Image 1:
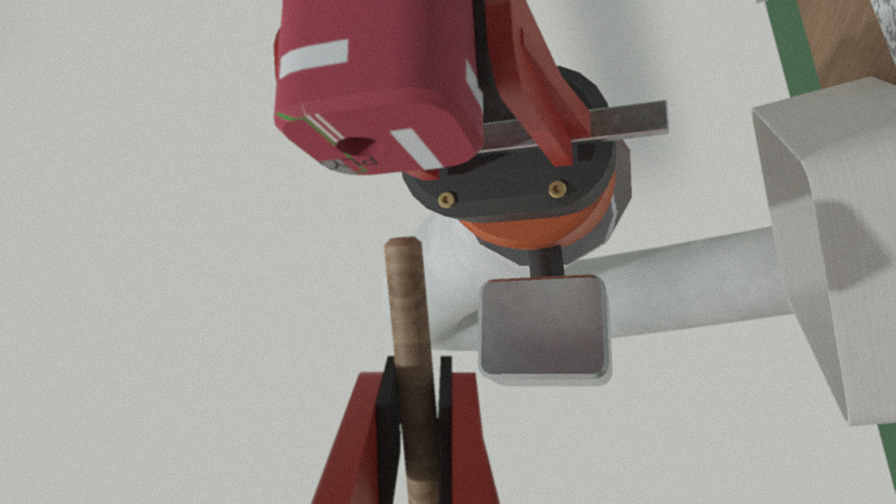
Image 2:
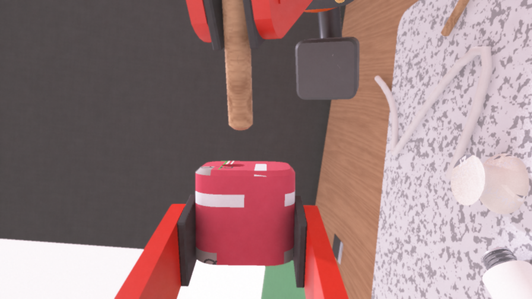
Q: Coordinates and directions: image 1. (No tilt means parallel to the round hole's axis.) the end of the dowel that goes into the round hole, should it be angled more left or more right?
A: right

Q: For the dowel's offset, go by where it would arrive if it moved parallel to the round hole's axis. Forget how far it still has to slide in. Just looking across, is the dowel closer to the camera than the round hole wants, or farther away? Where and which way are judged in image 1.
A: farther away

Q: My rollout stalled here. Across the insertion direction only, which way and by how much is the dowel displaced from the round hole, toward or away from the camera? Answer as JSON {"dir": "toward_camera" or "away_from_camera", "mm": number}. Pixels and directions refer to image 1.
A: {"dir": "away_from_camera", "mm": 10}

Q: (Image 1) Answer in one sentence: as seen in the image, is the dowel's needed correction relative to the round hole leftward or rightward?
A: Its needed correction is leftward.

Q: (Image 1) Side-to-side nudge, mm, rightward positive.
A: -7 mm

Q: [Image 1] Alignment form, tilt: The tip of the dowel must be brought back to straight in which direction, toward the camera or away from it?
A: The tip must be brought back 20° away from the camera.
